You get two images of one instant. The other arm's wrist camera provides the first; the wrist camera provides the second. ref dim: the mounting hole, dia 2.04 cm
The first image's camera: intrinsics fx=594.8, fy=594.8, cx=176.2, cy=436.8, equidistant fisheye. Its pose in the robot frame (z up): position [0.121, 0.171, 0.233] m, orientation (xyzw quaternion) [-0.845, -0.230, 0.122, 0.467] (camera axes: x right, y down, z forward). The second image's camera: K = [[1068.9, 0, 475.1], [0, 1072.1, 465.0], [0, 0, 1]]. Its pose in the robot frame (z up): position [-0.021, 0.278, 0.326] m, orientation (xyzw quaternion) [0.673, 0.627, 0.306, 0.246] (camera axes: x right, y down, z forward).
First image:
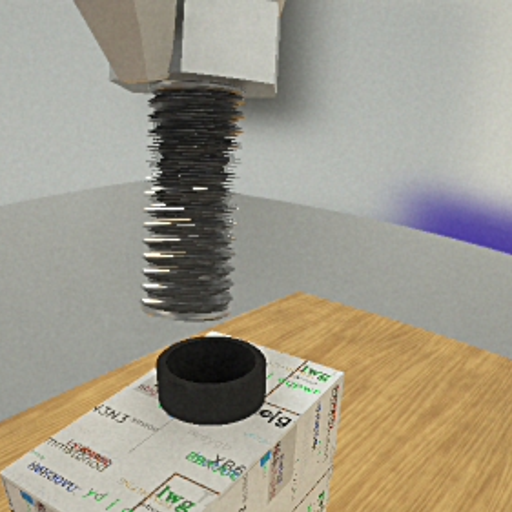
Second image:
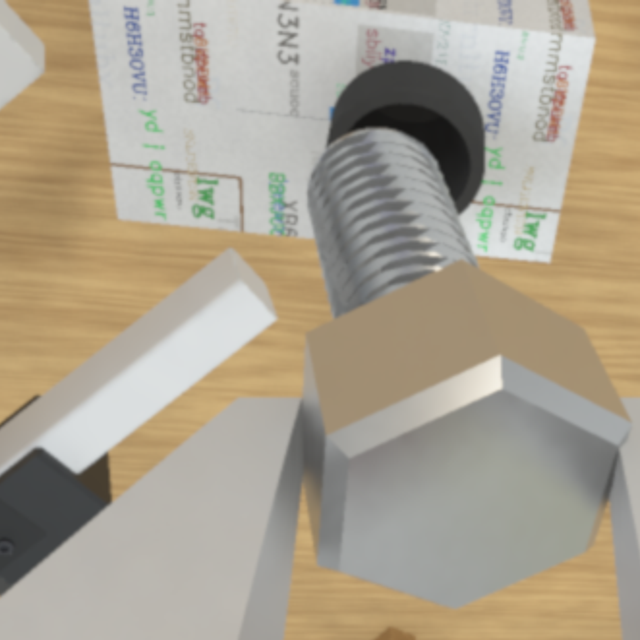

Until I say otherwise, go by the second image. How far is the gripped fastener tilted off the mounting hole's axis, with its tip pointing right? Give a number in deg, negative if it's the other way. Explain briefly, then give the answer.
Tip at (373, 189)
50 mm back along its center line: (444, 409)
If it were straight, that would be at (345, 425)
The difference has a component of 96.7 px right
At about 8.92 px/mm, that's 96.7 / 8.92 = 10.8 mm
Its tail end leans asin(10.8 / 50) = 12° that way, so its tip points left
Answer: -12
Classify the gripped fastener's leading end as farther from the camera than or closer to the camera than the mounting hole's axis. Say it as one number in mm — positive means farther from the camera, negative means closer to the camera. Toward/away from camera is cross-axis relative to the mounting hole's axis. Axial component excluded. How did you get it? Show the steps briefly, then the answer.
The second image: tip at (373, 189), mounting hole at (405, 164)
The first image: tip at (185, 311), mounting hole at (211, 360)
Let g be the gap along the axis, d the offset away from the second image's camera, and s the offset to the right in the second image
s ≈ -4.5 mm
In the second image it looks 3.9 mm out along the axis: 0.5 g + 0.87 d + 0.02 s = 3.9
In the first image it looks 10.6 mm out along the axis: 0.87 g - 0.3 d + 0.39 s = 10.6
Solving: g = 13.2 mm, d = -3.0 mm
Answer: -3.0
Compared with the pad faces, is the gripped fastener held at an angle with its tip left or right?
left
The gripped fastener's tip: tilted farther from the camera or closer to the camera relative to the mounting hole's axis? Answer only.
farther
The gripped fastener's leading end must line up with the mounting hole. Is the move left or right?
right
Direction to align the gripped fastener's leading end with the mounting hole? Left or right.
right
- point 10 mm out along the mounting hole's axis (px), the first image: (209, 320)
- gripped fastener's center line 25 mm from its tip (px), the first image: (191, 193)
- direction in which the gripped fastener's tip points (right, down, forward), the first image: [-0.04, 0.90, 0.42]
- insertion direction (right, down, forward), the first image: [0.05, 0.80, 0.60]
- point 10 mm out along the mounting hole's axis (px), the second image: (402, 199)
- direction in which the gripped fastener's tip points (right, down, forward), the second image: [-0.23, -0.67, 0.70]
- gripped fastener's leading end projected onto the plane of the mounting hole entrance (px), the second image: (378, 143)
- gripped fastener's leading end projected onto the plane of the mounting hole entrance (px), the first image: (188, 364)
